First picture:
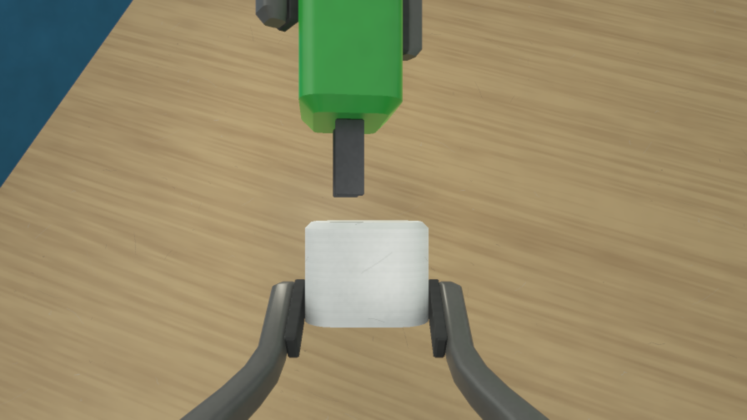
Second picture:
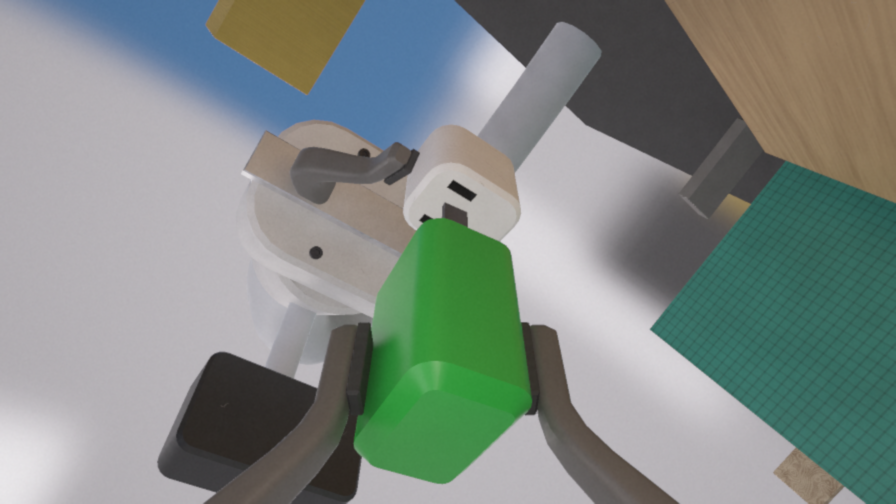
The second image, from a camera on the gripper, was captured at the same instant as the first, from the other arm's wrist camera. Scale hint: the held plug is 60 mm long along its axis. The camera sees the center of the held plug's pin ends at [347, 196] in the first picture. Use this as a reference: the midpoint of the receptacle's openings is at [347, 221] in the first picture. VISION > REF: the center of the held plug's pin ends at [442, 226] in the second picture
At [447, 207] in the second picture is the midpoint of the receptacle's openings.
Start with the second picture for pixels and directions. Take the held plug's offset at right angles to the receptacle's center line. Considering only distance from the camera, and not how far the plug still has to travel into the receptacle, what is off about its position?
It is too far from the camera
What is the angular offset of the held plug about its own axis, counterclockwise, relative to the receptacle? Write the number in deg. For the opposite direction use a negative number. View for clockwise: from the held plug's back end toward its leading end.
7.6
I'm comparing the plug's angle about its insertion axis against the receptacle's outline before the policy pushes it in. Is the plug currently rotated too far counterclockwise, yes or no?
Yes.
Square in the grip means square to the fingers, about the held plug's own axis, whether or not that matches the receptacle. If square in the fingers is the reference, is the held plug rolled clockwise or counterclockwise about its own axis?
Clockwise
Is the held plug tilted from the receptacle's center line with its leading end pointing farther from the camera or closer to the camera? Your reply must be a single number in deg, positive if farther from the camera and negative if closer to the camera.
0.0
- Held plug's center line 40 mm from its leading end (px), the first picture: [347, 26]
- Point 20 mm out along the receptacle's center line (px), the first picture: [347, 137]
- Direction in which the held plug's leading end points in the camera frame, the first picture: [0.00, 1.00, 0.00]
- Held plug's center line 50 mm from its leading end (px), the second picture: [439, 392]
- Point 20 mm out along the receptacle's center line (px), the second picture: [447, 257]
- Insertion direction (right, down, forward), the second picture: [0.00, -0.63, 0.78]
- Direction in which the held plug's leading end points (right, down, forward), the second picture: [0.00, -0.63, 0.78]
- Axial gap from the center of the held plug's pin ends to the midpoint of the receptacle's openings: 6 mm
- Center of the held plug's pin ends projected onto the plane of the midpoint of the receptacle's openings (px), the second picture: [443, 213]
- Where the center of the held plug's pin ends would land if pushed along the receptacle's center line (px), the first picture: [347, 221]
